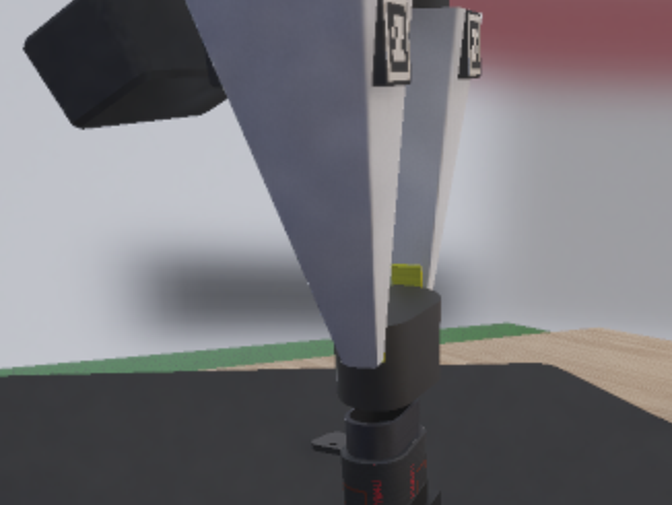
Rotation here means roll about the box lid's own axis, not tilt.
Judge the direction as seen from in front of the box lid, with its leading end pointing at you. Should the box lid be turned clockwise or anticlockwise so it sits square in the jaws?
clockwise
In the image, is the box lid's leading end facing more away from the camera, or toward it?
away
